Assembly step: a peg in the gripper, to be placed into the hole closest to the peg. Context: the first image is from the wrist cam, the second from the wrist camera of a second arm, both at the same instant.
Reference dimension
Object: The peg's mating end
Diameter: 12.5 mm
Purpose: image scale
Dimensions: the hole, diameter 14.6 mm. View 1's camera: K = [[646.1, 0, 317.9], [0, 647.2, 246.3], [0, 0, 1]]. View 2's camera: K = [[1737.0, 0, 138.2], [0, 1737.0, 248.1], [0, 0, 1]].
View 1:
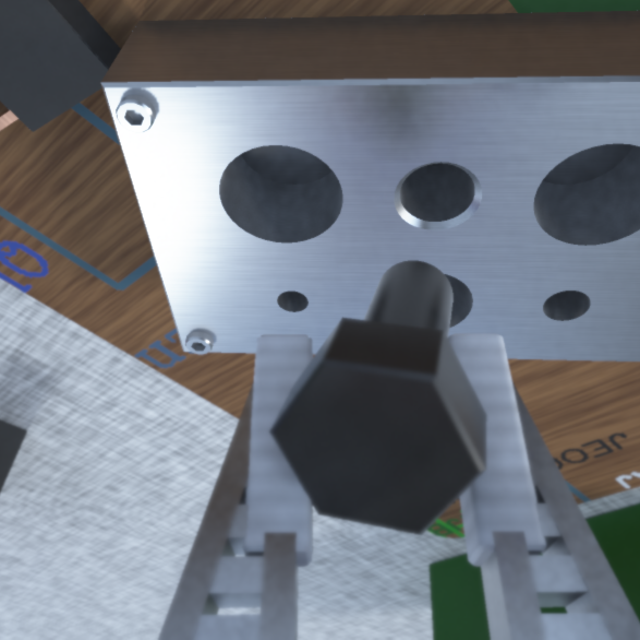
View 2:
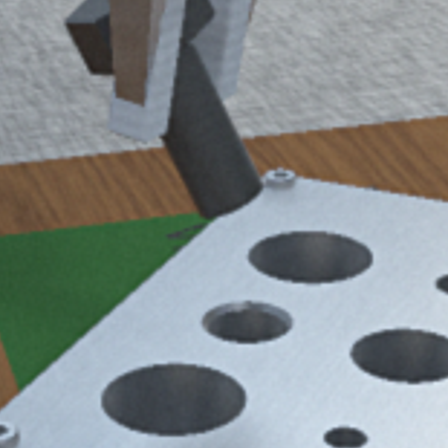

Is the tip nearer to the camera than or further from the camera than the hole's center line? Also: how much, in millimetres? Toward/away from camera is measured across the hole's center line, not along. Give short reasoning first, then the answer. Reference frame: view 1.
View 1: tip at (414, 295), hole at (437, 197)
View 2: tip at (231, 199), hole at (247, 322)
Let g be the gap along the axis, d the offset away from view 1's camera, and s the offset to the right in view 1
s ≈ -5.5 mm
In view 1 it looks 15.6 mm out along the axis: 0.63 g + 0.78 d + 0.03 s = 15.6
In view 2 it looks 21.3 mm out along the axis: 0.89 g - 0.13 d + 0.44 s = 21.3
Solving: g = 26.5 mm, d = -1.2 mm
=> 1.2 mm nearer
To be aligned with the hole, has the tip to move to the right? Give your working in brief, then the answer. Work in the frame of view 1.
Tip at (414, 295), hole at (437, 197)
Gap along the axis ≈ 26.5 mm
Pushed straight in, it lands at (408, 195)
Its miss has a component of 28.6 px to the left
Scale that way ≈ 5.2 px/mm
Offset = 28.6 / 5.2 = 5.5 mm
=> yes
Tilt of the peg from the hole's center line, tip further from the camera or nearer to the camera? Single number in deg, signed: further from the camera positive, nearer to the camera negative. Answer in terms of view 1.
24
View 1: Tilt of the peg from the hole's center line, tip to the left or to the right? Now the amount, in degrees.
7 deg right
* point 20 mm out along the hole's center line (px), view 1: (445, 270)
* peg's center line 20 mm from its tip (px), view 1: (399, 354)
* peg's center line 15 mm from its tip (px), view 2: (194, 126)
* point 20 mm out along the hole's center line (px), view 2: (247, 222)
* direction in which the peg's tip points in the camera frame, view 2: [0.44, 0.83, 0.35]
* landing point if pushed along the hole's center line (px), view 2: (231, 334)
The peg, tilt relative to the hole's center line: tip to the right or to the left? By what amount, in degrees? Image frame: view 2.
25 deg right
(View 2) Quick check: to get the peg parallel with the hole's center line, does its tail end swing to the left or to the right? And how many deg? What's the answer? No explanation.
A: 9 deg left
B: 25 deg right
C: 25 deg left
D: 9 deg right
B
